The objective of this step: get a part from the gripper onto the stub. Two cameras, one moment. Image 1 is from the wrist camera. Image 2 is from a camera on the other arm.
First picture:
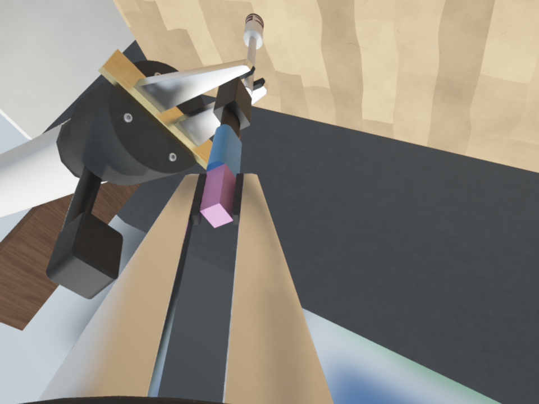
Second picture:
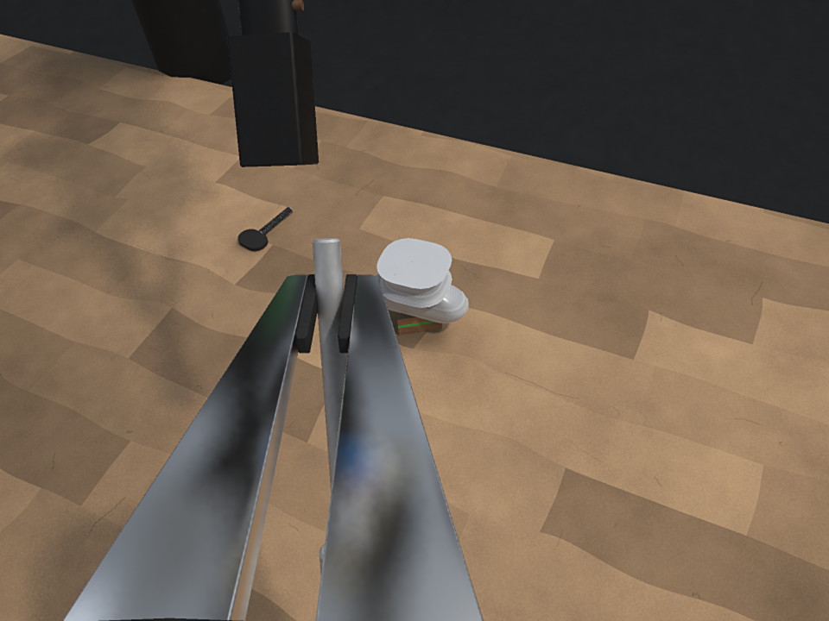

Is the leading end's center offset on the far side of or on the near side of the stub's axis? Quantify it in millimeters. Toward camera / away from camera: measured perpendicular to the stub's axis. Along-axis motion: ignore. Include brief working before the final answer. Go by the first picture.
The first picture: leading end at (235, 92), stub at (247, 91)
The second picture: leading end at (280, 165), stub at (326, 238)
Let g be the gap along the axis, d the offset away from the first picture's camera, and s the offset to the right in the first picture
s ≈ -5.2 mm
In the first picture it looks 1.1 mm out along the axis: 0.44 g + 0.9 d + 0.03 s = 1.1
In the second picture it looks 13.7 mm out along the axis: 0.99 g - 0.1 d + 0.07 s = 13.7
Solving: g = 13.7 mm, d = -5.3 mm
So: near side, 5.3 mm

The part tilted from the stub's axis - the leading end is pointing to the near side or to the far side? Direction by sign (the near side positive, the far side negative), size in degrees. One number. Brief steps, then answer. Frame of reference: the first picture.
If it were straight, the part would be seen about 26° from end-on
It's seen about 26° from end-on
Its rear end leans 26 - 26 = 0°
So: 0

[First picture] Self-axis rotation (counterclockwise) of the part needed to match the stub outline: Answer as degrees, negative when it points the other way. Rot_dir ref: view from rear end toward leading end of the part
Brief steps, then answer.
Across its leading end, its midline runs from (225, 97) to (245, 87)
Matched to the stub, that would run from (227, 99) to (244, 85)
So it's rolled about 13° clockwise
So: 13

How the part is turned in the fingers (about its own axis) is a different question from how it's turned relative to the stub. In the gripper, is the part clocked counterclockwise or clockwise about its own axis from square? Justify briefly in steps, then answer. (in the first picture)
Across its leading end, its midline runs from (225, 97) to (245, 87)
Square in the fingers, that would run from (223, 92) to (247, 92)
So it's rolled about 27° counterclockwise
So: counterclockwise
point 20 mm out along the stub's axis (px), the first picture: (245, 112)
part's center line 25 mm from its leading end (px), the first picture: (230, 123)
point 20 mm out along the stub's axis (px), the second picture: (318, 128)
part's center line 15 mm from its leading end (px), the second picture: (273, 78)
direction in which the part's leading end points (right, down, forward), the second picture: [0.03, 0.97, 0.24]
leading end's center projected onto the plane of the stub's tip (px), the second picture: (287, 240)
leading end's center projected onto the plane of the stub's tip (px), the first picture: (237, 78)

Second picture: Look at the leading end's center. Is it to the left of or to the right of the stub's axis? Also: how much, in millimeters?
left, 7.3 mm

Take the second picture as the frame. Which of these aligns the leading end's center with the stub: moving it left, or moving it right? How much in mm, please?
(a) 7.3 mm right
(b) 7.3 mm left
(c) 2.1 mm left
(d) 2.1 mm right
a
